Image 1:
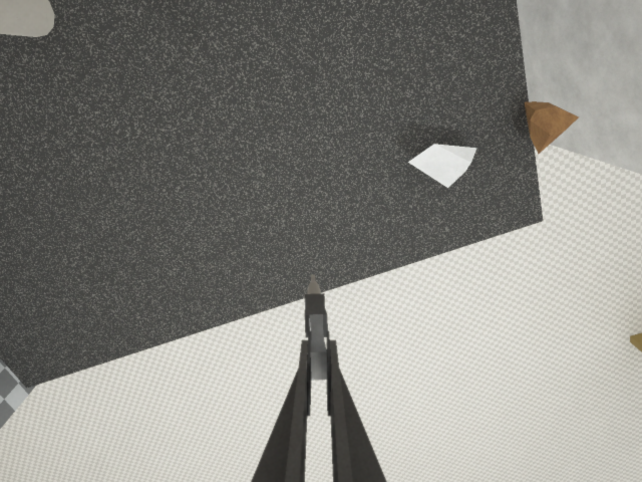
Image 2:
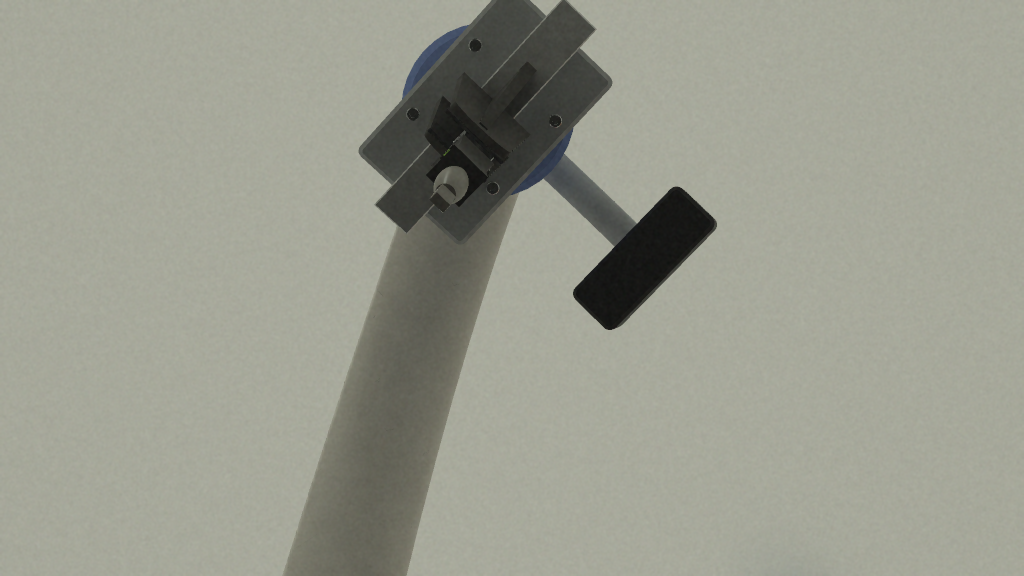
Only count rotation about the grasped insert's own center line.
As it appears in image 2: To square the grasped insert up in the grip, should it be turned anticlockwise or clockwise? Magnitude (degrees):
1 degree anticlockwise
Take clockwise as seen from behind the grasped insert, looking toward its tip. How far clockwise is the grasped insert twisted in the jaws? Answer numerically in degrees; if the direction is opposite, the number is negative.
-1
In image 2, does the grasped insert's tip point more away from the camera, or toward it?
toward
